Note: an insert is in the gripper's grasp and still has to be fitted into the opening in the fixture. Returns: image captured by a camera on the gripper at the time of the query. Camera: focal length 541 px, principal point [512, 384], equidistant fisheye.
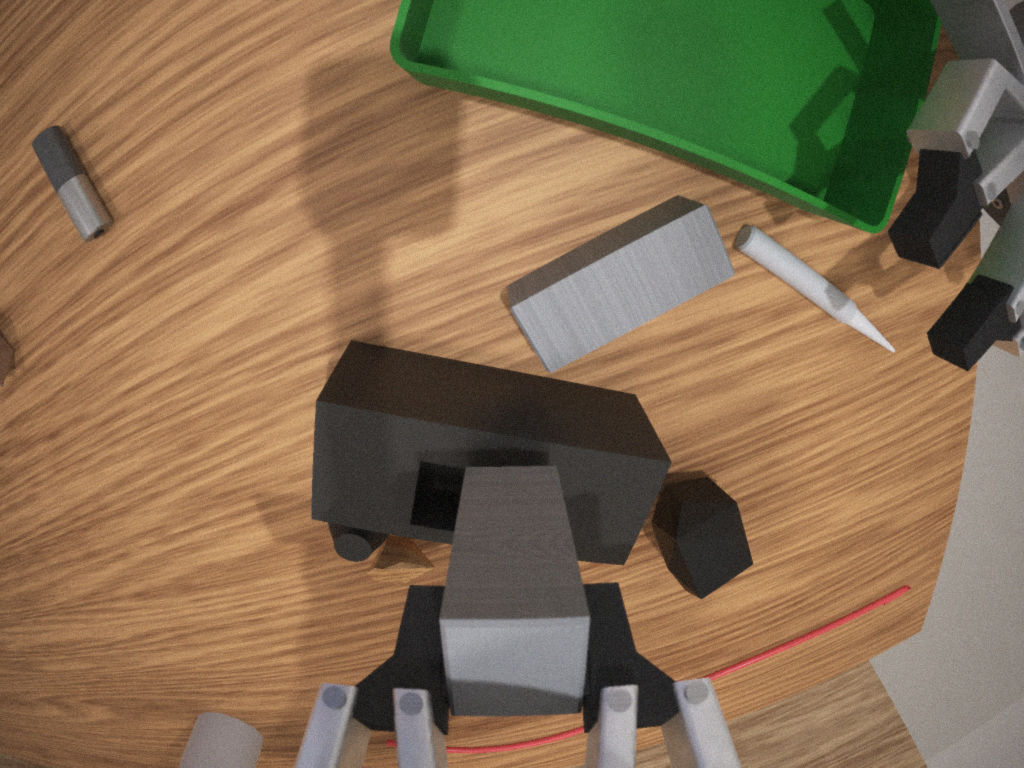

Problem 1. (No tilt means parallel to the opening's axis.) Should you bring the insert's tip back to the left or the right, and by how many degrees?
The left, 3°

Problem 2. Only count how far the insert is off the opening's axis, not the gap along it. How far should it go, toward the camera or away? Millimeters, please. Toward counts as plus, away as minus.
-6.9 mm

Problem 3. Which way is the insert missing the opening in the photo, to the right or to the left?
It's missing it to the right.

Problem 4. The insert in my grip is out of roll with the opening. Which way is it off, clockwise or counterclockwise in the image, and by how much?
Counterclockwise, by 14°.

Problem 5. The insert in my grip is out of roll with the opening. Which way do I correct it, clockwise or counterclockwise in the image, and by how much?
Clockwise, by 14°.

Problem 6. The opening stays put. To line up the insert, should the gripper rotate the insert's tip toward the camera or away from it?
Rotate the tip 12° toward the camera.

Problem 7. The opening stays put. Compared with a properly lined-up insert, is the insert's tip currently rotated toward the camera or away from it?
The tip is rotated 12° away from the camera.
